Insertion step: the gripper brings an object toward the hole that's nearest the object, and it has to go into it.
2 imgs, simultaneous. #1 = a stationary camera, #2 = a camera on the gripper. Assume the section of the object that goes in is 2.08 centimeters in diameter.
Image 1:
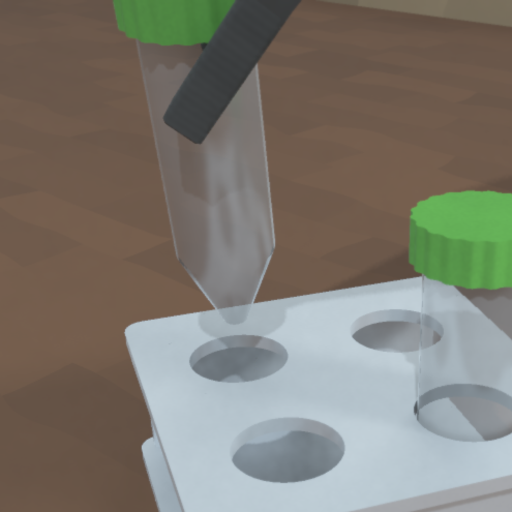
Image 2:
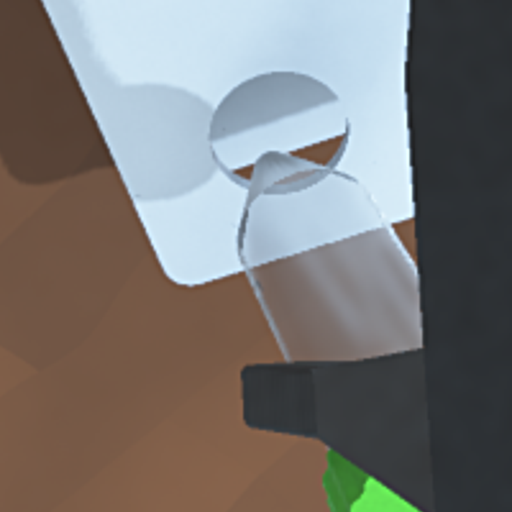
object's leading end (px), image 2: [270, 165]
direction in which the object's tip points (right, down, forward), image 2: [-0.21, -0.56, 0.80]
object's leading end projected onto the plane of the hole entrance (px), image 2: [266, 136]
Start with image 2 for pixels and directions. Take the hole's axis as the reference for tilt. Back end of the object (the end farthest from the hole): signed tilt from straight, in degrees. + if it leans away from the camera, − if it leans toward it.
4°
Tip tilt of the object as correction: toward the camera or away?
As correction, the tip should be tilted 4° away from the camera.
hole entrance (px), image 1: [238, 357]
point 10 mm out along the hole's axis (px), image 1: [235, 317]
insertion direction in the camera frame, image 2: [-0.01, -0.55, 0.83]
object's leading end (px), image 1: [235, 317]
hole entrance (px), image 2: [279, 134]
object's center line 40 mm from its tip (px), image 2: [355, 320]
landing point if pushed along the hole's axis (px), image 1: [238, 353]
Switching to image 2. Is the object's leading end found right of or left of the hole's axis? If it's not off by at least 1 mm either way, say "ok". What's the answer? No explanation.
left
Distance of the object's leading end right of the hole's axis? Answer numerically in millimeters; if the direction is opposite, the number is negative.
-2.0
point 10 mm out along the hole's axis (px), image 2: [284, 166]
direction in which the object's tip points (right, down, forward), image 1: [0.04, 0.73, 0.68]
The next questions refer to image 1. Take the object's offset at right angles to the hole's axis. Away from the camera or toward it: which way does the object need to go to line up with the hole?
toward
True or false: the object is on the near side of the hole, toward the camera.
False
